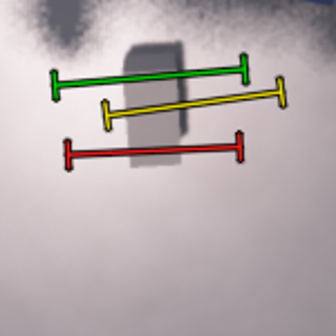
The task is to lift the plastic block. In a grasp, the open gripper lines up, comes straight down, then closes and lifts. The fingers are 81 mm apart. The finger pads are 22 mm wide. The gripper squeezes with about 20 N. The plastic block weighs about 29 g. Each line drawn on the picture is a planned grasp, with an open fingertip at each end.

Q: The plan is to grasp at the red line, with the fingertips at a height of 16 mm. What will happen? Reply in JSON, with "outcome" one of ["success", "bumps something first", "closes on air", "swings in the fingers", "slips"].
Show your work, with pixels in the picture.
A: Open fingertips: [68, 154] and [239, 147]
Way in: clear.
The fingers overlap it by 15 mm from their tips.
Width at the pads: 22 mm
Once gripped, the pads press on it head-on.
Weight: about 29 g
Center of mass: [152, 108], 18 mm horizontally from the middle of where it's gripped
The pads can hold that.
Answer: {"outcome": "success"}
